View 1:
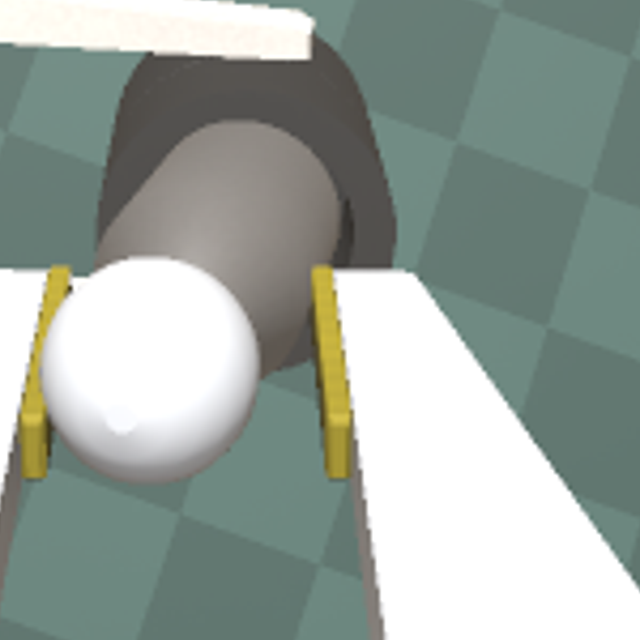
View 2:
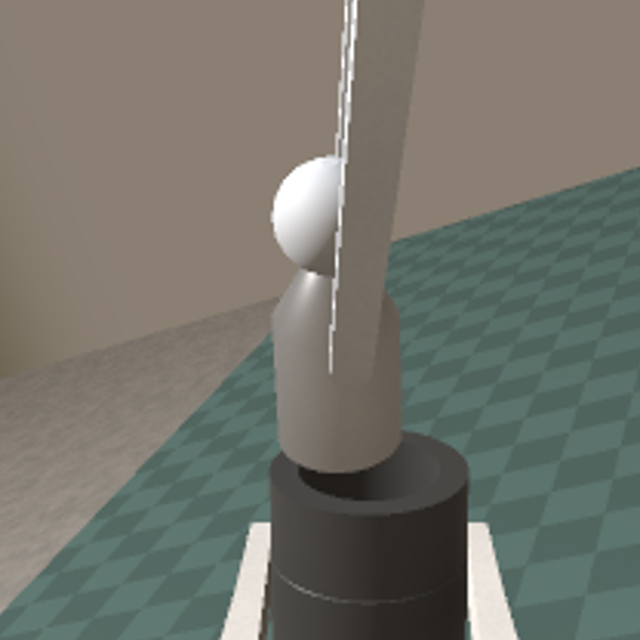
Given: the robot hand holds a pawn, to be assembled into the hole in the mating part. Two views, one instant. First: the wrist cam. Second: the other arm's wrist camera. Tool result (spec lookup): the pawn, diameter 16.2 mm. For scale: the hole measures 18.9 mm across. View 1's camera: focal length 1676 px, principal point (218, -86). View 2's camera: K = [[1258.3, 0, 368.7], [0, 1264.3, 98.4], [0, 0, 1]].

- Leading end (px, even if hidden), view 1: (245, 211)
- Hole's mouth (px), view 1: (246, 234)
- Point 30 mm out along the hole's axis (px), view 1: (253, 397)
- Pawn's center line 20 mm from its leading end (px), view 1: (191, 301)
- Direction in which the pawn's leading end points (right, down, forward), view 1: [0.21, -0.15, 0.97]
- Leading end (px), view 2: (340, 436)
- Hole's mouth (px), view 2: (369, 467)
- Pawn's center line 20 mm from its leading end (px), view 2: (335, 302)
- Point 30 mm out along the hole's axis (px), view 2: (369, 245)
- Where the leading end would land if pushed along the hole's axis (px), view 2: (340, 468)
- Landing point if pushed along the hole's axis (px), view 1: (245, 193)
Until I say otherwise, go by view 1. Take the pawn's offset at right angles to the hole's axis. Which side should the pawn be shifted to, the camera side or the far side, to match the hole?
The far side, 3.8 mm.
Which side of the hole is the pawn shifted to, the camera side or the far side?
The camera side, 3.8 mm.
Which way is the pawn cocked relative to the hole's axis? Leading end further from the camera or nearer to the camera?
Further
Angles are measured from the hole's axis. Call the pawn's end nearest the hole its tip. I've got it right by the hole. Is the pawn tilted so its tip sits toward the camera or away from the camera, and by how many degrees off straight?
Tip away from the camera, 2°
